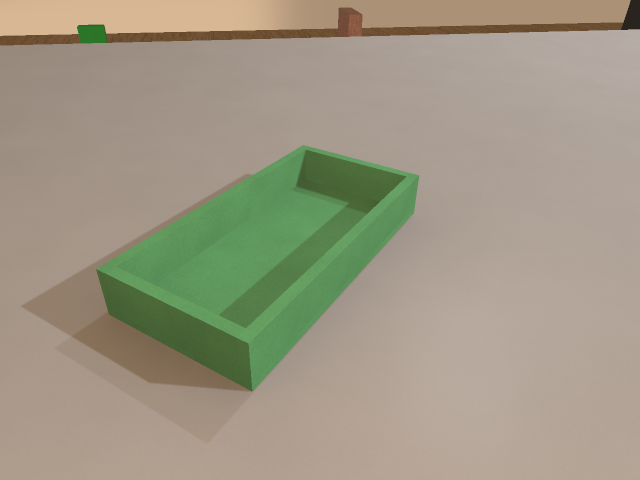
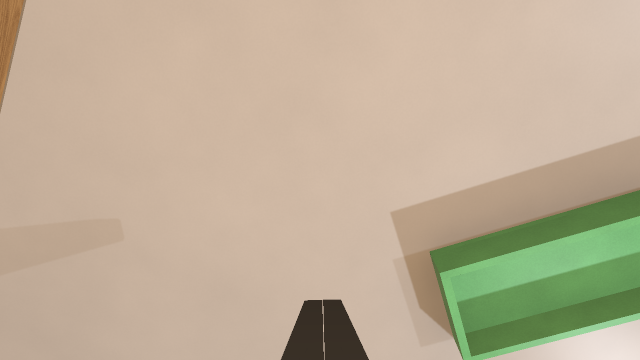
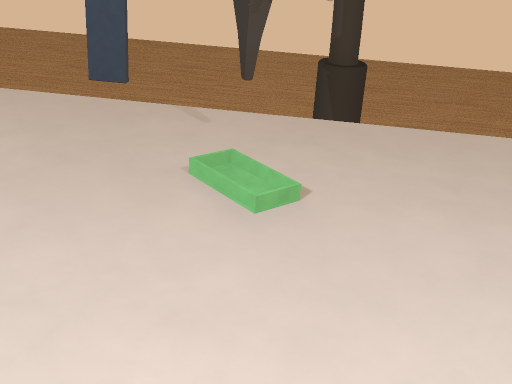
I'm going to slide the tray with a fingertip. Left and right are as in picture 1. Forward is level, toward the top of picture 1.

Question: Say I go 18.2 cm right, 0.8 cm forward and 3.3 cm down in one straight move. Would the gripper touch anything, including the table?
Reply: No
